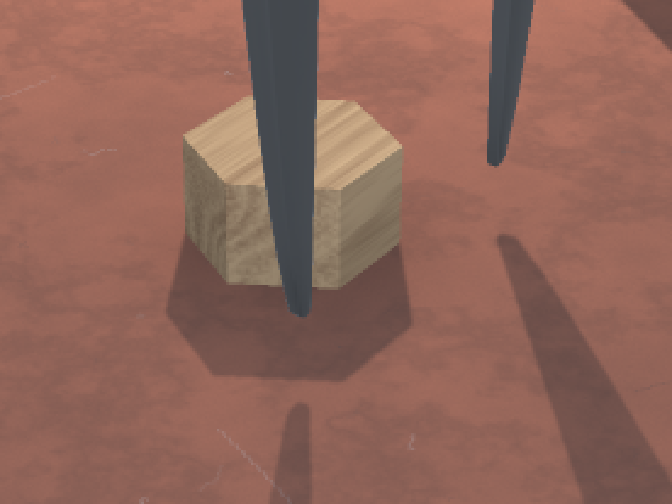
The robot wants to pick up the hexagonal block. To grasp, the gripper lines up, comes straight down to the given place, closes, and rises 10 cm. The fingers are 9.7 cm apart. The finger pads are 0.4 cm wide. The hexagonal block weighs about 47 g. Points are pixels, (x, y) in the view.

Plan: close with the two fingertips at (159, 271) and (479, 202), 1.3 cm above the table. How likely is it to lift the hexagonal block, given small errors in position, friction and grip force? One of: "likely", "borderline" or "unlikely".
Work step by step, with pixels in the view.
Way in: clear.
The fingers overlap it by 1.9 cm from their tips.
They meet a corner or a slope.
That's too steep for friction to hold.
Answer: unlikely
